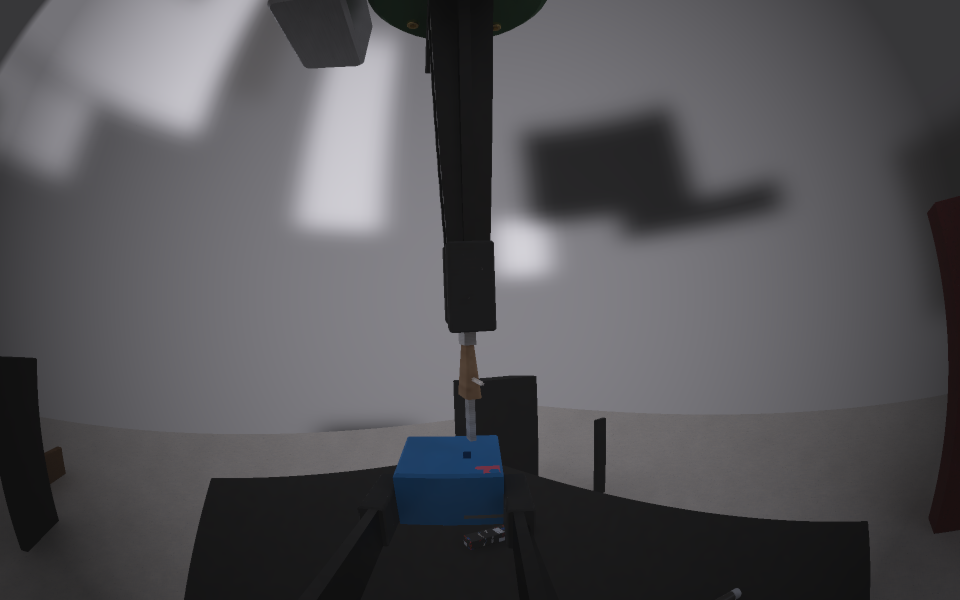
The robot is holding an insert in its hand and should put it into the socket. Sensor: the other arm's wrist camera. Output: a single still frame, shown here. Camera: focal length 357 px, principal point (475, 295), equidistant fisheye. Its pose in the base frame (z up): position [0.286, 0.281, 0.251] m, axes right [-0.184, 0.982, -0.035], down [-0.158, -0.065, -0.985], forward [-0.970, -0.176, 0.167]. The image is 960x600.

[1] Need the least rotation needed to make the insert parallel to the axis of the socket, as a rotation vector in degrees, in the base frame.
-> [-2, 7, 0]

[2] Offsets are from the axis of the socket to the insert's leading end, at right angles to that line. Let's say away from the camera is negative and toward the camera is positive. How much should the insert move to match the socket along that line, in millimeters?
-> +3 mm

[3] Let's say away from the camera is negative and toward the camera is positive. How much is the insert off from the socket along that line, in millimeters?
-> -3 mm

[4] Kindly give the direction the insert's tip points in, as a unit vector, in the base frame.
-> [-0.13, -0.02, -0.99]

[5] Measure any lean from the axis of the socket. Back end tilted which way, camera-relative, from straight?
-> Away from the camera.

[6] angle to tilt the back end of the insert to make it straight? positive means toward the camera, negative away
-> +6.8°

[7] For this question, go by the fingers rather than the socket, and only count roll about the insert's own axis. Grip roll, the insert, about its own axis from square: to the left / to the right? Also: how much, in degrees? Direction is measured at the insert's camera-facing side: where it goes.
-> Can't tell exactly from this view: somewhere between 2.0° right and 41.0° right. I'd look again from closer, or from another side.

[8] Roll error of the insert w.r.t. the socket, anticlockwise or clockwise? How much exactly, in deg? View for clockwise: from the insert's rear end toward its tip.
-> Unclear from this view: probably between 1.0° clockwise and 37.0° anticlockwise. I'd look again from closer, or from another side.

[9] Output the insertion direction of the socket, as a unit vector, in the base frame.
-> [-0.24, -0.05, -0.97]

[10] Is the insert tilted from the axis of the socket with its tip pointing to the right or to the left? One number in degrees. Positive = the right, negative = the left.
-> 0.2

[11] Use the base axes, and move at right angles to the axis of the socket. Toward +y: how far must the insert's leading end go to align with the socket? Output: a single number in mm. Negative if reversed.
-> -1
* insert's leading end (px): (471, 439)
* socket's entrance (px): (466, 455)
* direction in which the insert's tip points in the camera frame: [0.04, 1.00, -0.04]
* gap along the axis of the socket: 4 mm
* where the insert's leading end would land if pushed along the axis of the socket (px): (471, 450)
